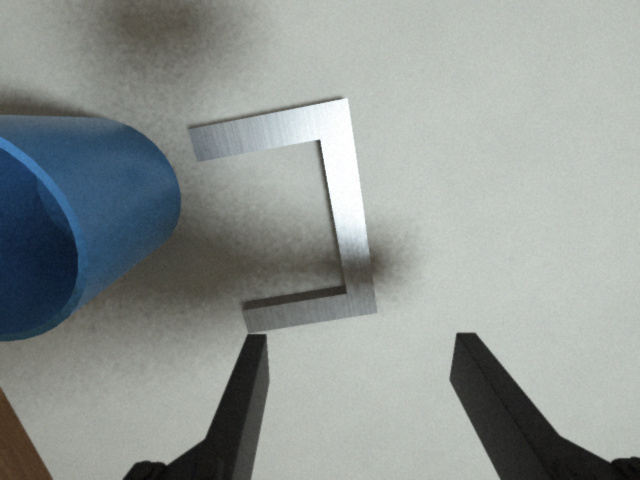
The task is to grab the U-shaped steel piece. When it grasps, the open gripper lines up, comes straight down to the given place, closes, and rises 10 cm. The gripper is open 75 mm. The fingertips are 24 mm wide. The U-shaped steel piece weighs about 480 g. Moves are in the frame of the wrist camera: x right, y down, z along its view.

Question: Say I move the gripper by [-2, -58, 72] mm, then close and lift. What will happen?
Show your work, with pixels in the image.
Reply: Open fingertips: [283, 223] and [404, 223]
Their height above the table: 6 mm
Way in: clear.
The fingers overlap it by 6 mm from their tips.
Width at the pads: 21 mm
Once gripped, the pads press on it head-on.
Weight: about 480 g
Center of mass: [312, 223], 24 mm horizontally from the middle of where it's gripped
The pads can hold that.
Answer: It's held firmly, and lifts cleanly.

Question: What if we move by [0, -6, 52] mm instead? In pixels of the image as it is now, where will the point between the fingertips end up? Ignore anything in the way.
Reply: [349, 314]
